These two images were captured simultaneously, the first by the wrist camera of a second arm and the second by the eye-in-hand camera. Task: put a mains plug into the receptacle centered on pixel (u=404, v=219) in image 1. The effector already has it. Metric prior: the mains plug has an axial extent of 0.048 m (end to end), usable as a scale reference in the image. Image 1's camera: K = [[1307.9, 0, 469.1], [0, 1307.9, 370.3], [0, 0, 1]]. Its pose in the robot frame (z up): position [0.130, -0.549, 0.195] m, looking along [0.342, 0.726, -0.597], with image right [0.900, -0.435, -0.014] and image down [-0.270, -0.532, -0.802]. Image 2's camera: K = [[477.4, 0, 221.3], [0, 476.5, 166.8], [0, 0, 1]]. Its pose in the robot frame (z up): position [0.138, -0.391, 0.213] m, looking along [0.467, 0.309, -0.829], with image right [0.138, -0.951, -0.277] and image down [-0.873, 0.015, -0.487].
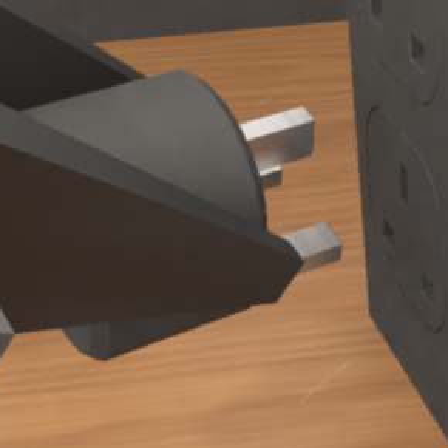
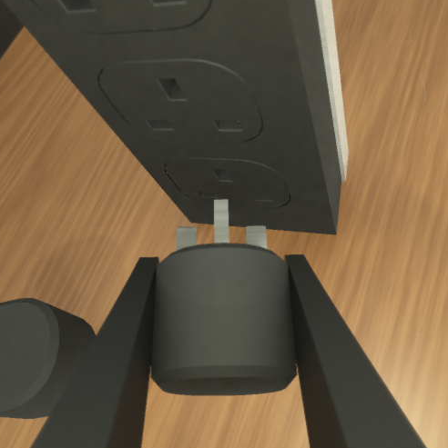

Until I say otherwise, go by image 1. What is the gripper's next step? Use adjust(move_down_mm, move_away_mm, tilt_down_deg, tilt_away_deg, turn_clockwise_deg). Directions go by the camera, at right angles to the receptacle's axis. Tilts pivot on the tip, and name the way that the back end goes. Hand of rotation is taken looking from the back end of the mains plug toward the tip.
adjust(13.9, 16.8, -6, 11, -16)
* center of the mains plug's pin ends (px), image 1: (307, 163)
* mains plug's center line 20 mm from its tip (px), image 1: (205, 195)
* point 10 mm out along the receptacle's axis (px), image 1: (356, 229)
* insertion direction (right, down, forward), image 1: [0.92, -0.24, 0.30]
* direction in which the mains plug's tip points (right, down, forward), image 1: [0.82, -0.35, 0.46]
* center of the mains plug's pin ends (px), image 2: (221, 215)
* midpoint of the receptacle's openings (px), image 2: (227, 185)
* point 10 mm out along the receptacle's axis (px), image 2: (222, 210)
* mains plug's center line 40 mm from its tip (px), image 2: (223, 353)
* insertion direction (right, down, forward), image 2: [0.20, -0.87, 0.45]
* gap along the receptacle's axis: 20 mm
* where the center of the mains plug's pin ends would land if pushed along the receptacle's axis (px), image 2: (233, 157)
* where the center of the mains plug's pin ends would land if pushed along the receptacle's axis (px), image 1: (414, 141)

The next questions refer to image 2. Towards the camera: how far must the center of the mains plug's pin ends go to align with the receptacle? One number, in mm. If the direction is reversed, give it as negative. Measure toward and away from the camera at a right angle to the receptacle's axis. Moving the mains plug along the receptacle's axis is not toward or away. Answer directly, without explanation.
-22

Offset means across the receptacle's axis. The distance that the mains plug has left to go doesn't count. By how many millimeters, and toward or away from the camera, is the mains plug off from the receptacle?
22 mm toward the camera.
